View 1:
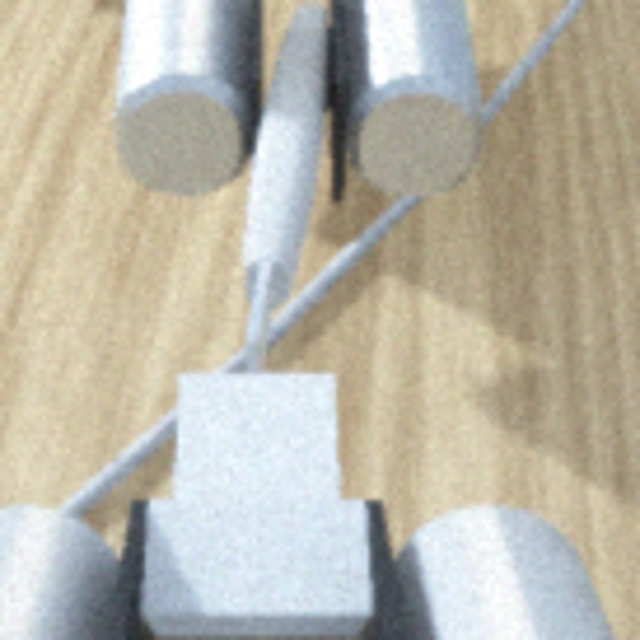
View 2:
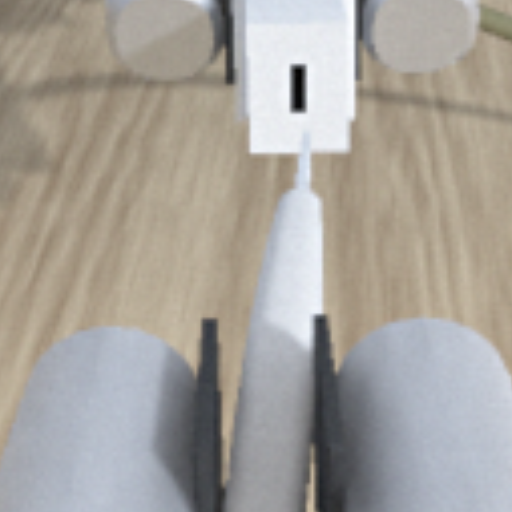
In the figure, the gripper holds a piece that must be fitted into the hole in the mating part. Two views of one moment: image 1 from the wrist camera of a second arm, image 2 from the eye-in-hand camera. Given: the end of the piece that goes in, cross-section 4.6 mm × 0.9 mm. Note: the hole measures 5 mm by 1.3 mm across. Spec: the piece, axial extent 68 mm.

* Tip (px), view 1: [253, 365]
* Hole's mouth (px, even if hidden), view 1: [256, 448]
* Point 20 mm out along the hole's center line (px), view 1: [256, 277]
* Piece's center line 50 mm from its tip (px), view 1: [299, 91]
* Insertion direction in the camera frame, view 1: [0.00, 0.76, -0.65]
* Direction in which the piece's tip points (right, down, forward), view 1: [-0.09, 0.68, -0.72]
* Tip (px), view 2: [306, 151]
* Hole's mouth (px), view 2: [298, 88]
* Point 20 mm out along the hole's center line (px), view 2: [306, 159]
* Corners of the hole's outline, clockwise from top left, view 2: [291, 65], [304, 65], [305, 111], [292, 111]
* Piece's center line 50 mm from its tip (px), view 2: [267, 489]
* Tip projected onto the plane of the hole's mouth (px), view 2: [301, 110]
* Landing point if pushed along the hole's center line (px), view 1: [252, 472]
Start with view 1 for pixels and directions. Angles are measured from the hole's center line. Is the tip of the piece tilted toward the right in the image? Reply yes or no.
no
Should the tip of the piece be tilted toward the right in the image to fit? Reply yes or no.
yes
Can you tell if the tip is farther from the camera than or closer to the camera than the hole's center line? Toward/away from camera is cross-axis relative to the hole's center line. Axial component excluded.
Farther
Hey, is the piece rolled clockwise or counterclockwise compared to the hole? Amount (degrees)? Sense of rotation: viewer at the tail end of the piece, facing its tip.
Clockwise, 3°
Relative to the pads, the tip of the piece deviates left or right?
Left
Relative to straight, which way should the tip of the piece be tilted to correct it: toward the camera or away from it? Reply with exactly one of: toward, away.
away
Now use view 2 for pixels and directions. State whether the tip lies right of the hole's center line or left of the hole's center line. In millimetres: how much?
Right, 0.1 mm
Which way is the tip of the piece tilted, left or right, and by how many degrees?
Right, 6 degrees
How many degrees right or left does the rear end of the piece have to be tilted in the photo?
6° right.
